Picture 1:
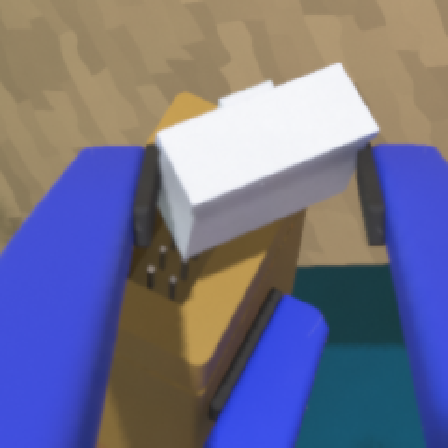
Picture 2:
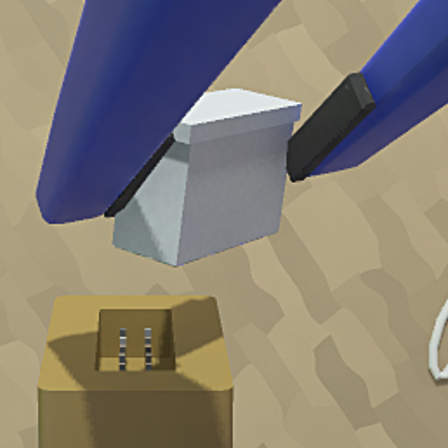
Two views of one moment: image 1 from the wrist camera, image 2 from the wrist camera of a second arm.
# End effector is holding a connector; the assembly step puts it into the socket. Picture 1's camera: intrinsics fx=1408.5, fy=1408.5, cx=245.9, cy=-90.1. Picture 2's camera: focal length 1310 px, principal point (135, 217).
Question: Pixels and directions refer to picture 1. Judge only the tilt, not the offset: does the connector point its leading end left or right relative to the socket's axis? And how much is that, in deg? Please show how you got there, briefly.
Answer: Leading end at (249, 193)
10 mm back along its center line: (262, 154)
If it were straight, that would be at (255, 147)
The difference has a component of 7.4 px right
At about 9.05 px/mm, that's 7.4 / 9.05 = 0.8 mm
Its back end leans asin(0.8 / 10) = 5° that way, so its leading end points left
Answer: left, 5 deg

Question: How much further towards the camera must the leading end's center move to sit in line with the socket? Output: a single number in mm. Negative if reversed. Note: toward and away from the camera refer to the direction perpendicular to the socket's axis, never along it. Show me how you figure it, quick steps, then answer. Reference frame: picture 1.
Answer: Picture 1: leading end at (249, 193), socket at (191, 219)
Picture 2: leading end at (198, 240), socket at (135, 337)
Let g be the gap along the axis, d the offset away from picture 1's camera, and s the offset to the right in picture 1
s ≈ 6.6 mm
In picture 1 it looks 3.2 mm out along the axis: 0.49 g + 0.87 d - 0.03 s = 3.2
In picture 2 it looks 10.9 mm out along the axis: 0.95 g + 0.3 d + 0.12 s = 10.9
Solving: g = 11.4 mm, d = -2.5 mm
Answer: -2.5

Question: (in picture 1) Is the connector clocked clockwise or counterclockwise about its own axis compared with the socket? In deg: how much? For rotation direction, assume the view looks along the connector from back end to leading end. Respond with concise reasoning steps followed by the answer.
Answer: Across its leading end, its midline runs from (167, 227) to (327, 161)
Matched to the socket, that would run from (208, 268) to (288, 124)
So it's rolled about 37° clockwise
Answer: clockwise, 37 deg

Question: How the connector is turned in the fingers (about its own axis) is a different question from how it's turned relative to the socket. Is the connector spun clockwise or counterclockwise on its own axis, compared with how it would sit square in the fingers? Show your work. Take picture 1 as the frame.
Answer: Across its leading end, its midline runs from (167, 227) to (327, 161)
Square in the fingers, that would run from (159, 188) to (338, 198)
So it's rolled about 27° counterclockwise
Answer: counterclockwise

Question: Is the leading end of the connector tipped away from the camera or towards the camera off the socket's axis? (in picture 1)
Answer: away

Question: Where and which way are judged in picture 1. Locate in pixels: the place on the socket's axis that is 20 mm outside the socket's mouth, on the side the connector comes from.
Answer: (196, 130)

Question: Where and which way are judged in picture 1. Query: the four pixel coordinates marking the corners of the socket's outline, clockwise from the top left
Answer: (199, 139), (260, 167), (182, 306), (117, 274)

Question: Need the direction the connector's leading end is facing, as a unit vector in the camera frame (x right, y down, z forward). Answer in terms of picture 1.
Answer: [-0.14, 0.59, 0.80]

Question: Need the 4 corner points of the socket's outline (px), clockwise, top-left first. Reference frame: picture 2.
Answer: (99, 309), (171, 309), (176, 370), (94, 370)

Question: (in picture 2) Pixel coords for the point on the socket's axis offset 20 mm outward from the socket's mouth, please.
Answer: (135, 166)

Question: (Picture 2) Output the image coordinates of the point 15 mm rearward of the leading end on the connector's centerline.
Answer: (214, 110)

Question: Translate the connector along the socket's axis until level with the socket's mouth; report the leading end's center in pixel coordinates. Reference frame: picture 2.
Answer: (197, 337)

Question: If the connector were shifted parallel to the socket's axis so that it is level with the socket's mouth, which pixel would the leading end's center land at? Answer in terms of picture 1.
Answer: (243, 241)

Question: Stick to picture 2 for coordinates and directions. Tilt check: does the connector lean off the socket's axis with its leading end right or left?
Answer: left

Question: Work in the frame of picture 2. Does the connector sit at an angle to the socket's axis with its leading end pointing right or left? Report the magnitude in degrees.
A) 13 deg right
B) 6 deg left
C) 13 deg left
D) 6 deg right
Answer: B
